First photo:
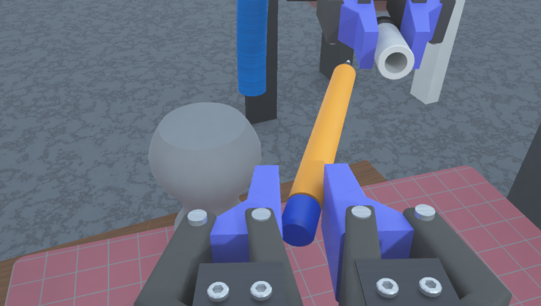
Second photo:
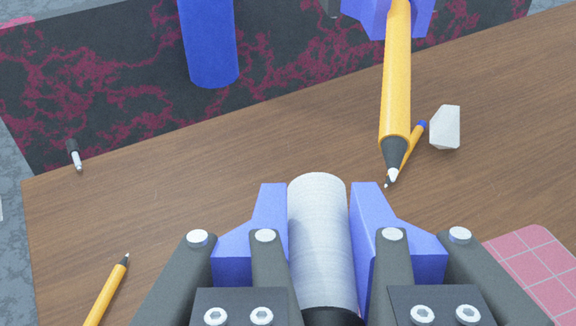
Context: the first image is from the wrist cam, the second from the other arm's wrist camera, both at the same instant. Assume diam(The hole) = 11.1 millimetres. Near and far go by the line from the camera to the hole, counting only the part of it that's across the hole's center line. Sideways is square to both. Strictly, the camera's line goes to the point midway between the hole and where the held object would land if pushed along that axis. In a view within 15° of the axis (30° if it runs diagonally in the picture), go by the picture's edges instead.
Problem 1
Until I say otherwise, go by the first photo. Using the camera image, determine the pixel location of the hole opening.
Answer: (395, 62)
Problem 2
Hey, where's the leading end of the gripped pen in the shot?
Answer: (348, 61)
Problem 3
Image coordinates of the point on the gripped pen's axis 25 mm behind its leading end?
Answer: (341, 82)
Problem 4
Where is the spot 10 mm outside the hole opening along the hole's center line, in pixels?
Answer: (399, 70)
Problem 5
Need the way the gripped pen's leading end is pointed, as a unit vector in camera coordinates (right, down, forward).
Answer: [0.27, -0.56, 0.79]
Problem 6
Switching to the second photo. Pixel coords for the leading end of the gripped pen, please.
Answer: (392, 180)
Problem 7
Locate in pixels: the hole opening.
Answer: (316, 189)
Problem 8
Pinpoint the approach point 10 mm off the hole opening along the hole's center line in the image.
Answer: (314, 165)
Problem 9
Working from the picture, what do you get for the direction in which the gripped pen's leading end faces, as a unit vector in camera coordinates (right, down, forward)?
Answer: [-0.18, 0.71, -0.67]
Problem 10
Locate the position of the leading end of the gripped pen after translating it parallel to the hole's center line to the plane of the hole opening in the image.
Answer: (394, 186)
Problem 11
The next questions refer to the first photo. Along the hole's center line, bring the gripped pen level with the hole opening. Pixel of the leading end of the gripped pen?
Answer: (348, 59)
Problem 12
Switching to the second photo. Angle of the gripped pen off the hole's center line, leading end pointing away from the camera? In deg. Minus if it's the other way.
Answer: -5
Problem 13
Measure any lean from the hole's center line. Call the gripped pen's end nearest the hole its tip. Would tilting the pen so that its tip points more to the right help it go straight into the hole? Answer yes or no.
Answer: yes
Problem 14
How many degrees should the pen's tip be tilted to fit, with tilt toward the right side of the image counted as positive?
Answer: 10°
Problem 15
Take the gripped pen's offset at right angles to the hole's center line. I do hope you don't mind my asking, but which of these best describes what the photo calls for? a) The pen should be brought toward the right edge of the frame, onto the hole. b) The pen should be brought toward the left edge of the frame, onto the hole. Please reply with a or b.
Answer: b
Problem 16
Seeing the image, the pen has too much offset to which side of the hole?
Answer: The right
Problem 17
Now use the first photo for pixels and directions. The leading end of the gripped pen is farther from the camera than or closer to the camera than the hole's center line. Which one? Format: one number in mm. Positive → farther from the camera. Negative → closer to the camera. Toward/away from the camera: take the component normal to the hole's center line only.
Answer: -11
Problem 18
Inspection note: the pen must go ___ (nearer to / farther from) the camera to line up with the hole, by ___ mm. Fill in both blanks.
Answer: Farther from, 11 mm
